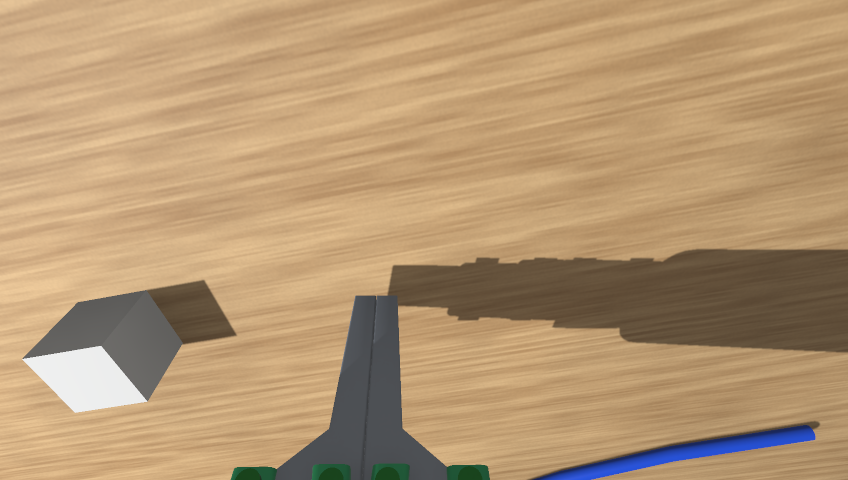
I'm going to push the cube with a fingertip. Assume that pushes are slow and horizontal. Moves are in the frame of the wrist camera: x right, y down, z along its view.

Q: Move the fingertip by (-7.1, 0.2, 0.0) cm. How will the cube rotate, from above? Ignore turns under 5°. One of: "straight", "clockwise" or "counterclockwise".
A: counterclockwise
